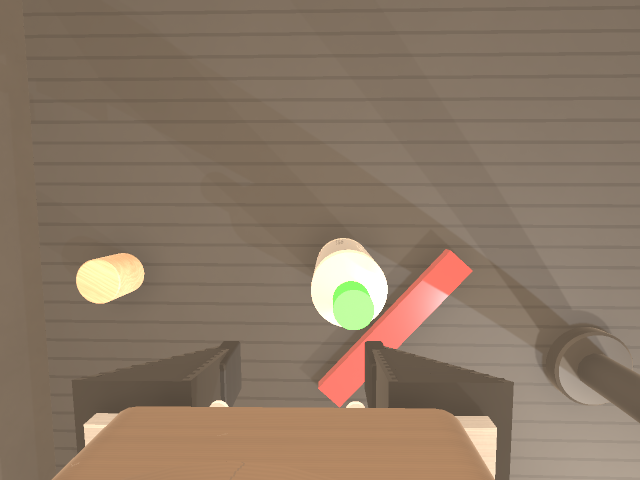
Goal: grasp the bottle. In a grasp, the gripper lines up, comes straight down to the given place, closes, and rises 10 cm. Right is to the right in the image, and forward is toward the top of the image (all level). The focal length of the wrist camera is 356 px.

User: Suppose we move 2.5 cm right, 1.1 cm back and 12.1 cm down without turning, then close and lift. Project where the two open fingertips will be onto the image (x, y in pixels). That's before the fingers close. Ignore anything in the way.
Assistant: (317, 306) and (383, 306)

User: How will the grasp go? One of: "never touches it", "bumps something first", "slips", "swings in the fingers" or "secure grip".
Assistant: secure grip

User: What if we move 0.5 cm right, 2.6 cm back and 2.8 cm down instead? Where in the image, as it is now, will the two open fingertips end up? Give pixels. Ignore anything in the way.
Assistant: (267, 390) and (368, 391)
